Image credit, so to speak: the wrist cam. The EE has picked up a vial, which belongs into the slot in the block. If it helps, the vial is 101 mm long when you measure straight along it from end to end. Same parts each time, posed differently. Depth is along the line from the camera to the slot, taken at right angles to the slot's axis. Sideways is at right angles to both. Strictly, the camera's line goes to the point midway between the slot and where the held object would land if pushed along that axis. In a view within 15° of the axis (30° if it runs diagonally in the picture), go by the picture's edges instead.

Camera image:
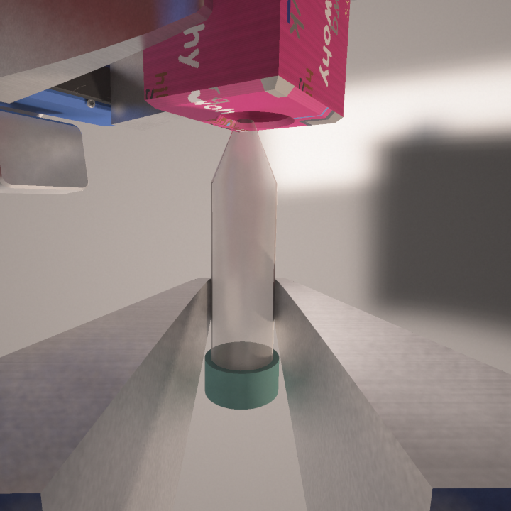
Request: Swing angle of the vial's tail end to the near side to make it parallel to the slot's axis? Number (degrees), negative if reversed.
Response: -2

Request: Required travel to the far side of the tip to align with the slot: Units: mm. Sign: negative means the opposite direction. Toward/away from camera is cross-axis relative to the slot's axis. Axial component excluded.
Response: 5.0

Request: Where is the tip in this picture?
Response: x=244, y=121

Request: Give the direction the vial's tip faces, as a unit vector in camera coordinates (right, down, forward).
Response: [0.02, -0.99, -0.14]

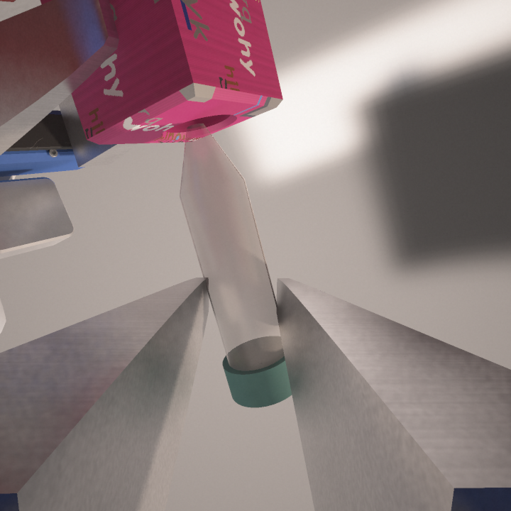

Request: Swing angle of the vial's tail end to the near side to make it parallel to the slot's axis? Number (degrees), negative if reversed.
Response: 0

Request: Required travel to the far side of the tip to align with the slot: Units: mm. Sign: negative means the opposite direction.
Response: 9.3

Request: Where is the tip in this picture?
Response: x=195, y=126

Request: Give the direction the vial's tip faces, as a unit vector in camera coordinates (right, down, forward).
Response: [-0.25, -0.95, -0.18]

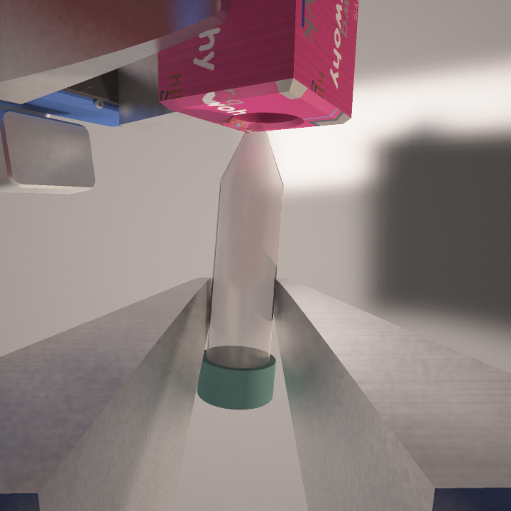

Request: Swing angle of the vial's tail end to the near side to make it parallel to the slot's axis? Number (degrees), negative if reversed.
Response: -8

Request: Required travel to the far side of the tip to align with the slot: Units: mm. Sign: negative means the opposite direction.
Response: 0.3

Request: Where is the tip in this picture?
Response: x=256, y=126

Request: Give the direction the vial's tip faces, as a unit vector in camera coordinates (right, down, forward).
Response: [0.08, -1.00, -0.03]

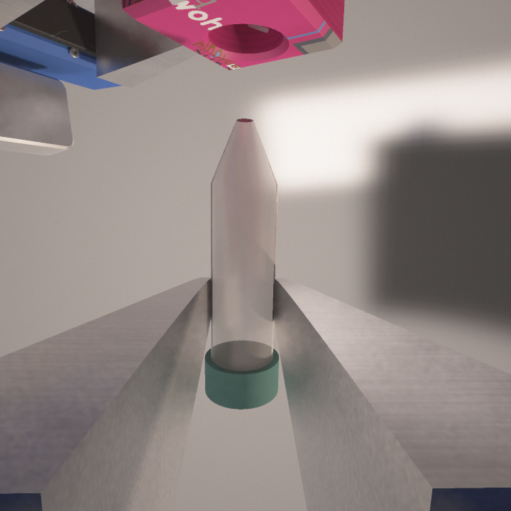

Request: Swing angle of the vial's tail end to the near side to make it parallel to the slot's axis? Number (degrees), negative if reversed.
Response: 0

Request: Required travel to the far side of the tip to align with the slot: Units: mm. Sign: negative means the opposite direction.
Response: 0.0

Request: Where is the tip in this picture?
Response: x=244, y=120

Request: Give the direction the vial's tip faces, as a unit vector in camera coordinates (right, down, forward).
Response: [0.02, -0.98, -0.17]

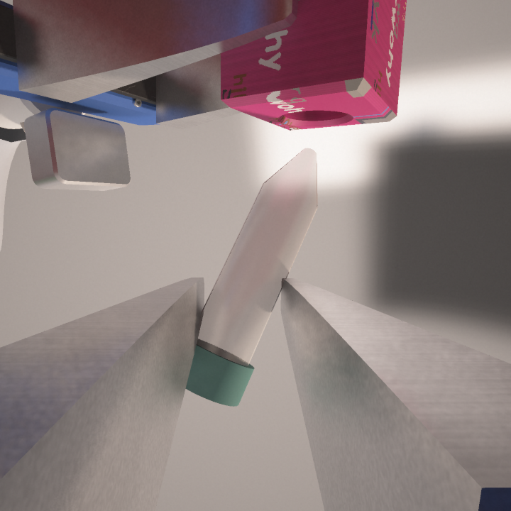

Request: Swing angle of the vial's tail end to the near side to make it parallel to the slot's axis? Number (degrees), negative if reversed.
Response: -25

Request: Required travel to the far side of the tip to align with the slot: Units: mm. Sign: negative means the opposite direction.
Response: -6.3

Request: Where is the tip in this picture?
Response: x=310, y=152

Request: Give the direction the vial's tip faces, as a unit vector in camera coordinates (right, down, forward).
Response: [0.41, -0.89, 0.19]

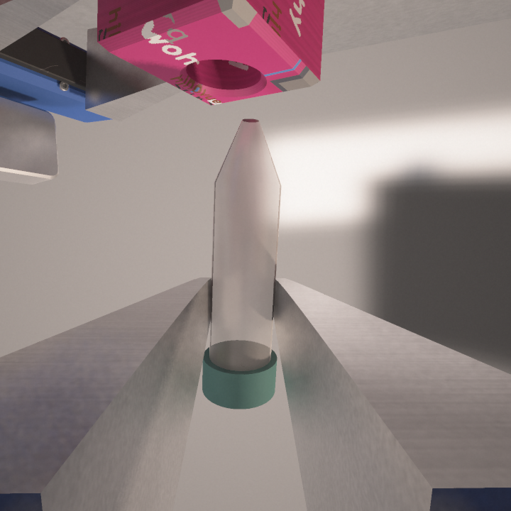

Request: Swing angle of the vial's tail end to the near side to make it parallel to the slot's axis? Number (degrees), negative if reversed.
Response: 6

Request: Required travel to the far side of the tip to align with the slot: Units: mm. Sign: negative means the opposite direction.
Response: -2.0

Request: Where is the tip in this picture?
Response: x=250, y=120

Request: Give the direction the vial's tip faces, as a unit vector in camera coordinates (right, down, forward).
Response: [0.05, -0.98, -0.17]

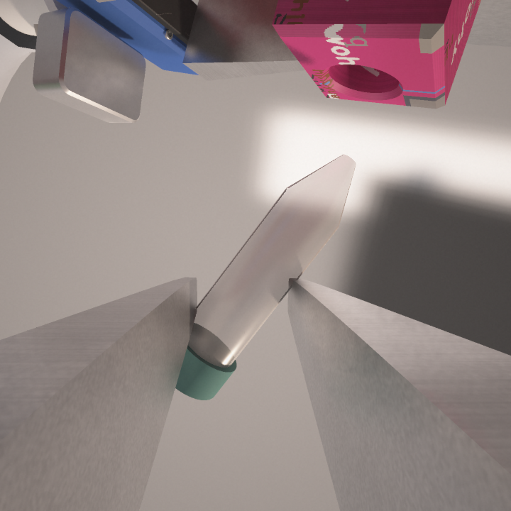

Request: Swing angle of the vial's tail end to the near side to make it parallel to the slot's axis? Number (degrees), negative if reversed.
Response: -6

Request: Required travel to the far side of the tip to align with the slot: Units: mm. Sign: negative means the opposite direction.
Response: 2.1

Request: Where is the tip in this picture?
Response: x=349, y=159

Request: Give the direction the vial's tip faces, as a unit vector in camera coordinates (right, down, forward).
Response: [0.60, -0.79, -0.10]

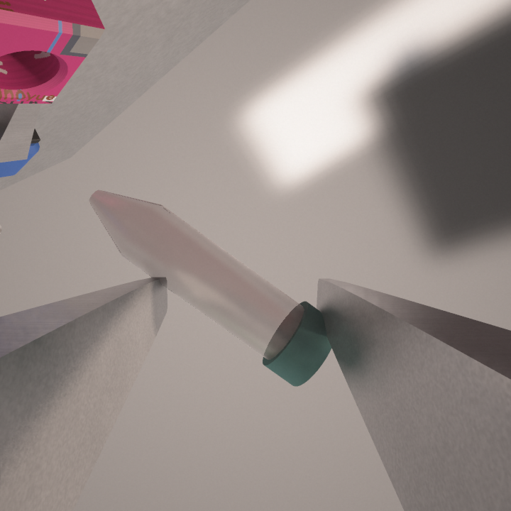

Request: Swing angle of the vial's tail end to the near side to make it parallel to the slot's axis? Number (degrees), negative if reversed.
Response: -15

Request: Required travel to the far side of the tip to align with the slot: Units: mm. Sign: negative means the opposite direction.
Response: 2.1

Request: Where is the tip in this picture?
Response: x=95, y=196

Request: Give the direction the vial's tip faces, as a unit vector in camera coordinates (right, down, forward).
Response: [-0.81, -0.59, -0.04]
